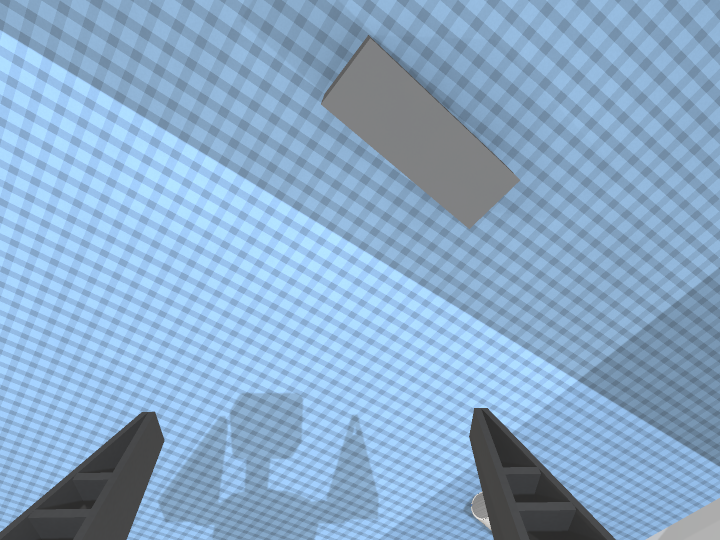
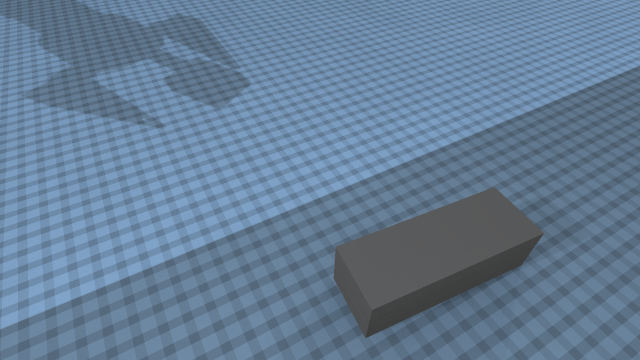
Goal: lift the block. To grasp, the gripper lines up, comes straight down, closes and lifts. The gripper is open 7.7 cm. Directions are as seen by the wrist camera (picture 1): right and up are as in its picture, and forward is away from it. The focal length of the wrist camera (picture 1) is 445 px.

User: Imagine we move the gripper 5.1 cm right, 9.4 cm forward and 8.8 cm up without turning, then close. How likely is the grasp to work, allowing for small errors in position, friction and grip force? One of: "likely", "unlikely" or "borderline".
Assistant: likely

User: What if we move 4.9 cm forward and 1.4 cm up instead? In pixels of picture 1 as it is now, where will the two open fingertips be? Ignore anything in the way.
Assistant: (221, 338) and (437, 336)

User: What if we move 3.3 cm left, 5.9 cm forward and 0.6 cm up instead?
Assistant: (141, 356) and (345, 354)
